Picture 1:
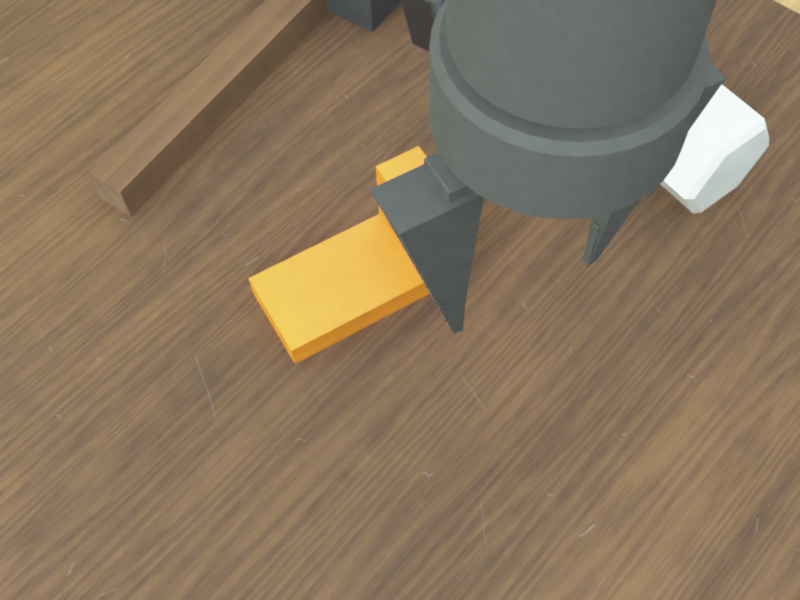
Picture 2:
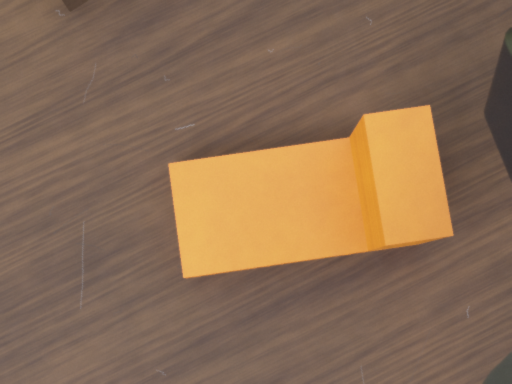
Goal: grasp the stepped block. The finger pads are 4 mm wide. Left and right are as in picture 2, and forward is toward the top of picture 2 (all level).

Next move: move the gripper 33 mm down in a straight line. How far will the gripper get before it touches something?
All the way
